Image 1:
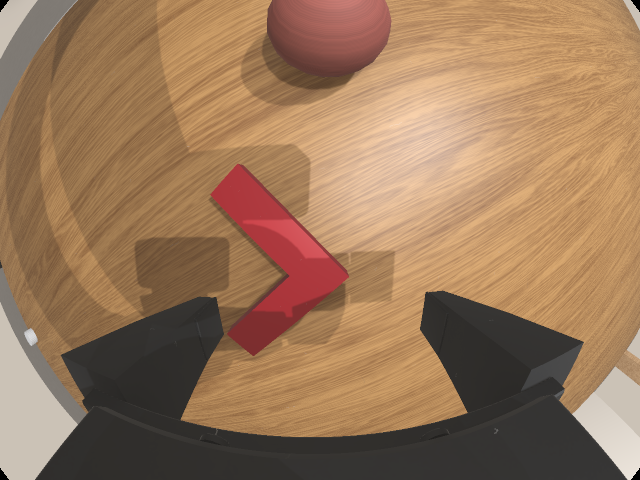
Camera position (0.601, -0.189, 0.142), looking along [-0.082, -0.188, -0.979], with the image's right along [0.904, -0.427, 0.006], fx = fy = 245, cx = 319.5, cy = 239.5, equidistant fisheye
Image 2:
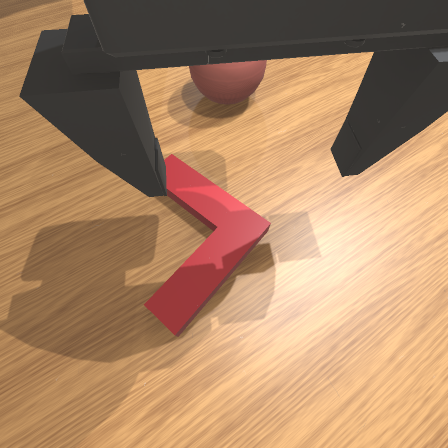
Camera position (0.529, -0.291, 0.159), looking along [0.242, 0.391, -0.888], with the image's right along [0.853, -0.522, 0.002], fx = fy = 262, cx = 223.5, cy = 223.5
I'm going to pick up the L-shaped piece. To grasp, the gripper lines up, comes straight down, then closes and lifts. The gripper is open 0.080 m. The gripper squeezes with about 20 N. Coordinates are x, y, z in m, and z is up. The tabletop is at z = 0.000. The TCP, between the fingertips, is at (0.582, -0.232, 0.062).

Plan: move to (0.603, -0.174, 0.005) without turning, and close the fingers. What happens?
A finger hits the L-shaped piece on the way in.

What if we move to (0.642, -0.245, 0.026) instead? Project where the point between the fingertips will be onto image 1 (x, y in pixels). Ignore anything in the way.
(433, 254)
